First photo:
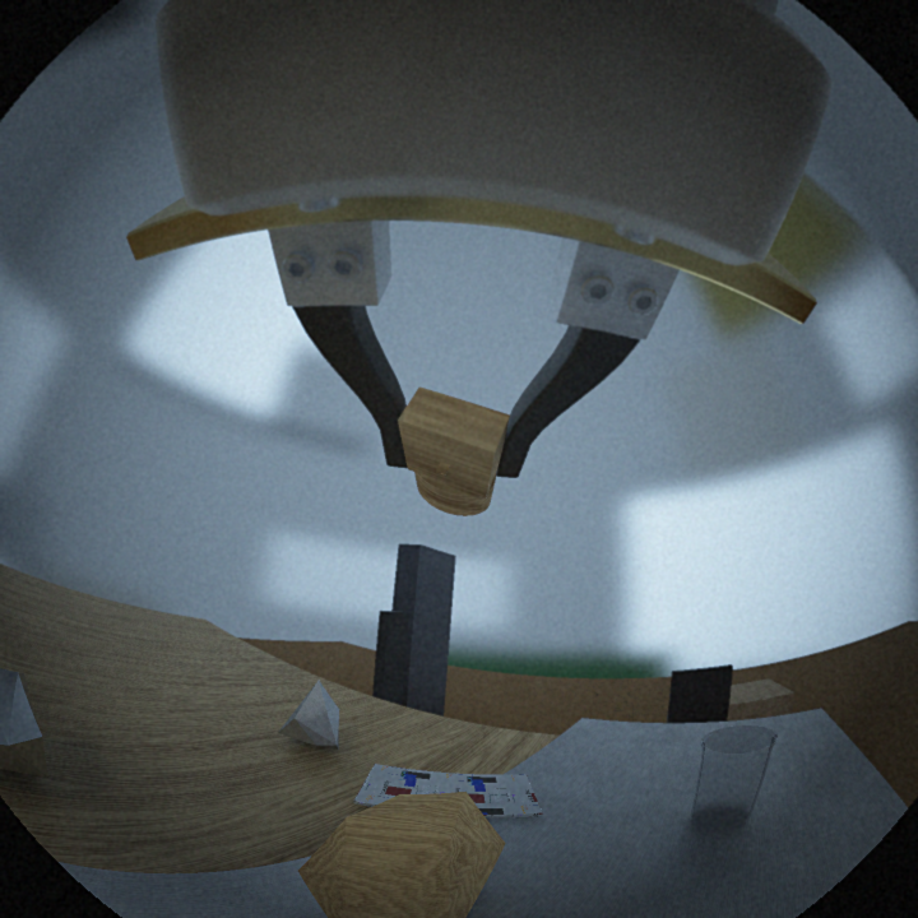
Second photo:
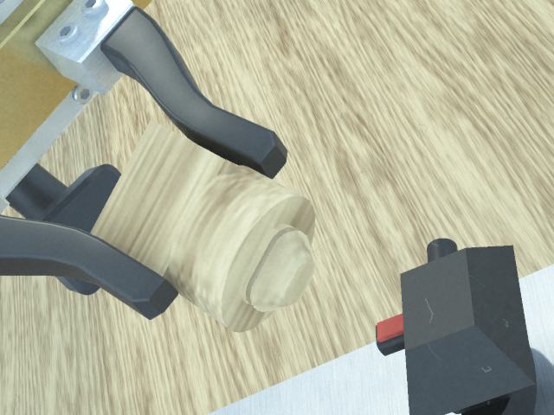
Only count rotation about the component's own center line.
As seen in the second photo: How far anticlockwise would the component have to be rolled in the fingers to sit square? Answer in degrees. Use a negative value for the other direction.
-18

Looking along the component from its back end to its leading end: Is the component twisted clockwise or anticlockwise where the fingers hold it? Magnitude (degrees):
18 degrees clockwise
